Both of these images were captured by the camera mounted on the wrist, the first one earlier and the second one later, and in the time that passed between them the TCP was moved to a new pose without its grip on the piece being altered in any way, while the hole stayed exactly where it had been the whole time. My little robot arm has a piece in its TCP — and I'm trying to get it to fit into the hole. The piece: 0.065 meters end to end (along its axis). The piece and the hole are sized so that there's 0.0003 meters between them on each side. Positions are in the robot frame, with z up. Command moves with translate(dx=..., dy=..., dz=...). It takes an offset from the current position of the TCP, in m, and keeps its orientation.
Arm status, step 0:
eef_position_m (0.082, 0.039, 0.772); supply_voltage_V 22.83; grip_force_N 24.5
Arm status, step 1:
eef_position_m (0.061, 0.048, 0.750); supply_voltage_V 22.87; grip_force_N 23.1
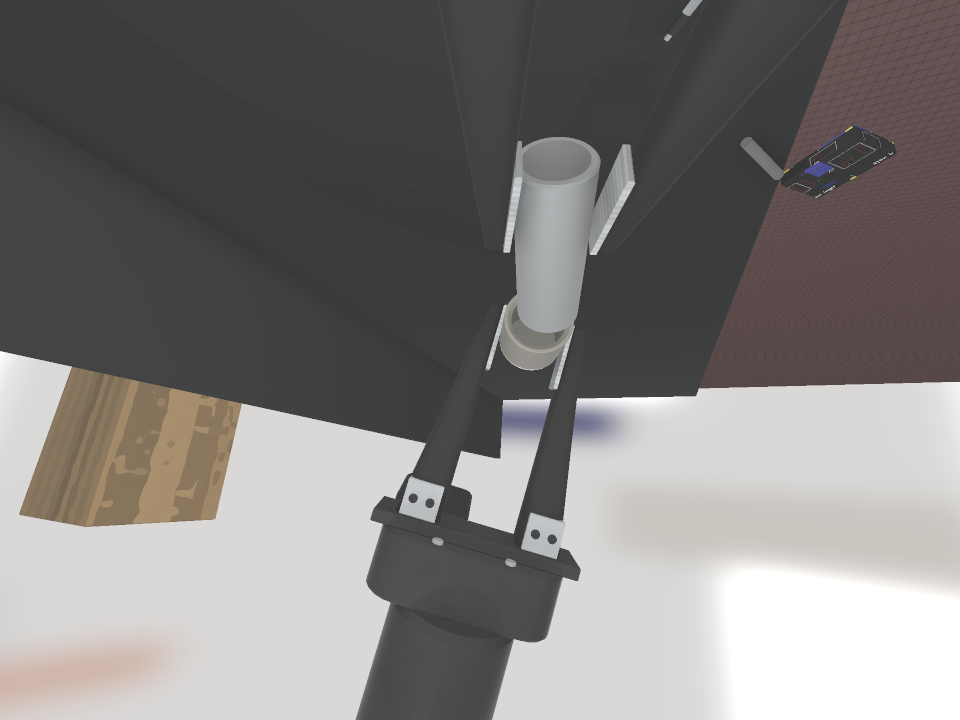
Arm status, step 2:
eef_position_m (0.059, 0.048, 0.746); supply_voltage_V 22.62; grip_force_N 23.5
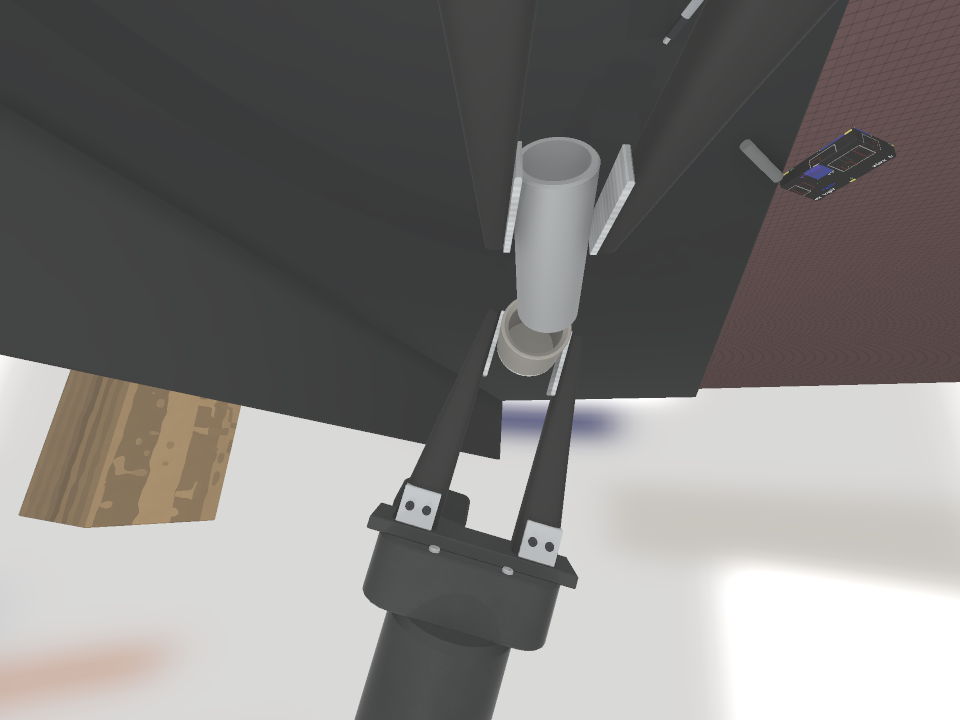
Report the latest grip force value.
23.5 N
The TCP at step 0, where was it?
(0.082, 0.039, 0.772)
